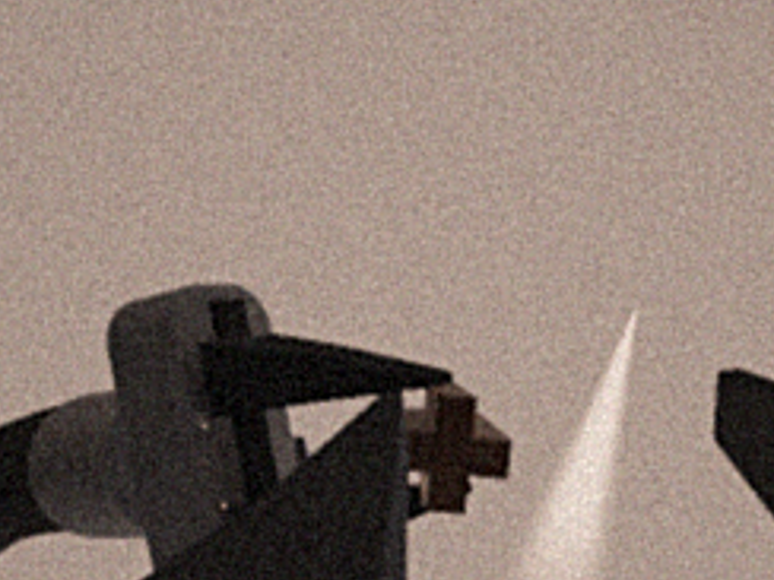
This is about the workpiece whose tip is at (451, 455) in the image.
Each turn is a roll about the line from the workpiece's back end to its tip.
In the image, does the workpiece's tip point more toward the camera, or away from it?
toward
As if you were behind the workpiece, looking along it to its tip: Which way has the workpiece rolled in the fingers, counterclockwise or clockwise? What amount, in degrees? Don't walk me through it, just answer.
counterclockwise, 16°
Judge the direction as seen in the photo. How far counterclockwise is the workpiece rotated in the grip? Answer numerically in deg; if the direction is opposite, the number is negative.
-16
